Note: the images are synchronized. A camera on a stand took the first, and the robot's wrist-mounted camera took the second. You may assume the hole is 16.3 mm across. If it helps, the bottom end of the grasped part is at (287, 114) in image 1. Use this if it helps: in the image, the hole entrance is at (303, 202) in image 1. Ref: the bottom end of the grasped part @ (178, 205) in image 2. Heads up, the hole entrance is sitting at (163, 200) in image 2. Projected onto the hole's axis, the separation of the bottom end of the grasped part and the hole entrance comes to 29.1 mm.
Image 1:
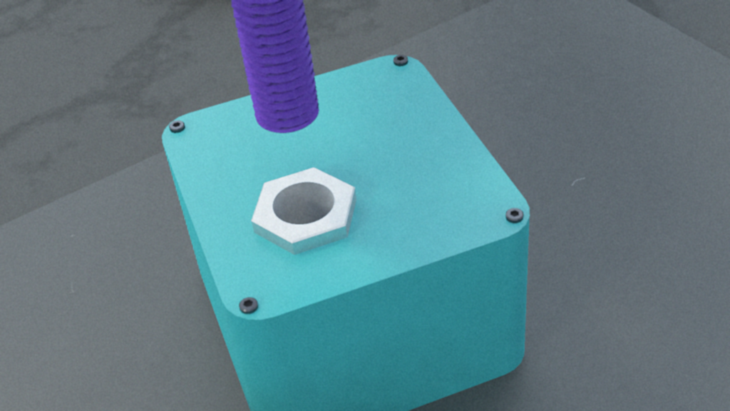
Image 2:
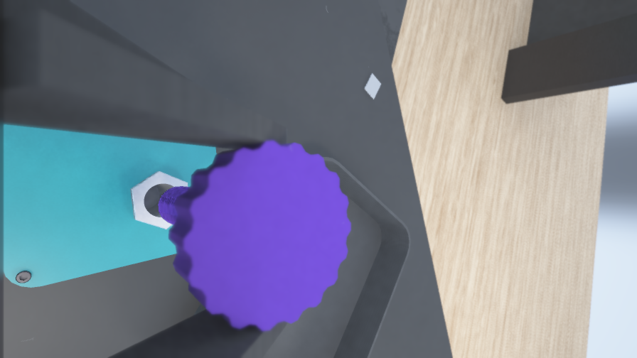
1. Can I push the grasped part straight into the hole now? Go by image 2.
Yes. It's lined up and straight, so slide it straight in.
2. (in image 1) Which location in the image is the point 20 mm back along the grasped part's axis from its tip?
(275, 44)
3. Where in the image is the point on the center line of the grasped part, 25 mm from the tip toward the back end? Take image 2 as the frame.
(197, 210)
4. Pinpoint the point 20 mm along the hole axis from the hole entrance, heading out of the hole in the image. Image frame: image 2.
(173, 203)
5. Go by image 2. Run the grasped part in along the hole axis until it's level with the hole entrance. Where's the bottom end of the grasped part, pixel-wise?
(163, 200)
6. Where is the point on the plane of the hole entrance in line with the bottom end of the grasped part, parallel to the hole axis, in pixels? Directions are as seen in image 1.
(303, 202)
